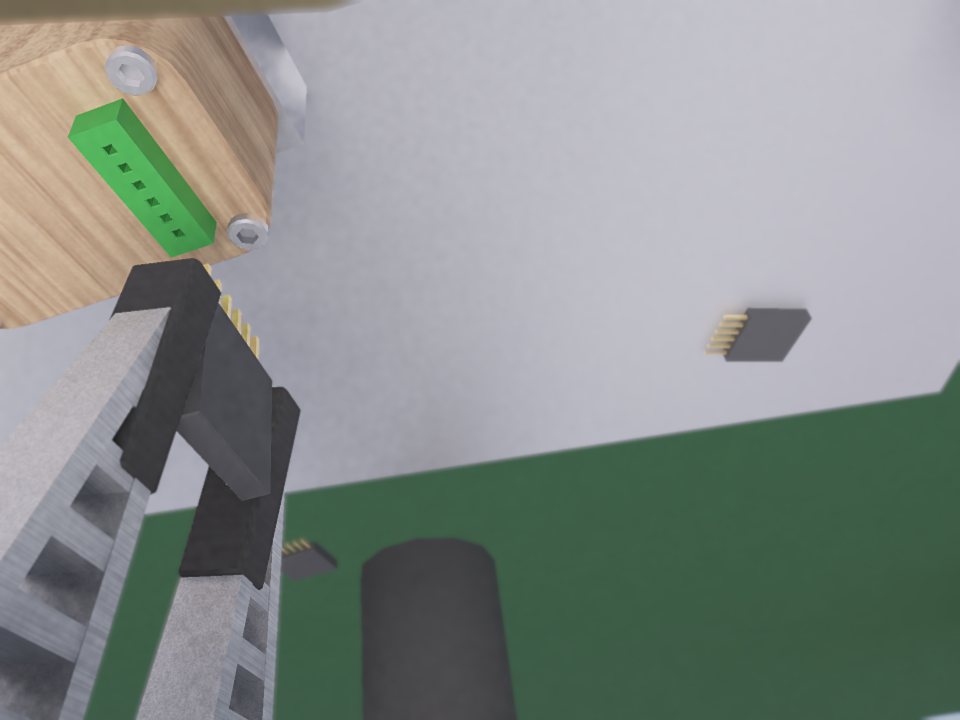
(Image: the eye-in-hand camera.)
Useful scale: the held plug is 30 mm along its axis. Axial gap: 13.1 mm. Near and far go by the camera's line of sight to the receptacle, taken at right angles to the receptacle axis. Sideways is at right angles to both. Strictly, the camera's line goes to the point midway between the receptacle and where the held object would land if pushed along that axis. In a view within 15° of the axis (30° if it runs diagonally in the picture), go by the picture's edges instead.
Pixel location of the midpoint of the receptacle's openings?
(145, 194)
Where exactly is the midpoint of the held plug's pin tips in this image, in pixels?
(232, 304)
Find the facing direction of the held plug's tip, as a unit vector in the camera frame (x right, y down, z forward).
[-0.16, -0.76, 0.63]
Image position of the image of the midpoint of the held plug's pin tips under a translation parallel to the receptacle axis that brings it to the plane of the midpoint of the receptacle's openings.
(238, 250)
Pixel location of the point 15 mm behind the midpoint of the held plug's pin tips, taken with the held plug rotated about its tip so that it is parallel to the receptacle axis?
(223, 377)
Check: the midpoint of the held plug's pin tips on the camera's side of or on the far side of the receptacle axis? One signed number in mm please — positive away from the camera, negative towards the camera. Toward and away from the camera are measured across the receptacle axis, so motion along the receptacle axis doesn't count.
7.5
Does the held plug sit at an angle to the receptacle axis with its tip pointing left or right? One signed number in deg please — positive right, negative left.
-2
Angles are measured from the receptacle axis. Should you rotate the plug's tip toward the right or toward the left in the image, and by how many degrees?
Toward the right, 2°
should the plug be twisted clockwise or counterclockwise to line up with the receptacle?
counterclockwise
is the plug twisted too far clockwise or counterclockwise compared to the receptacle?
clockwise
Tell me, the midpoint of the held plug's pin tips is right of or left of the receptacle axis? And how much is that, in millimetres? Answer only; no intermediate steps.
15.4 mm right
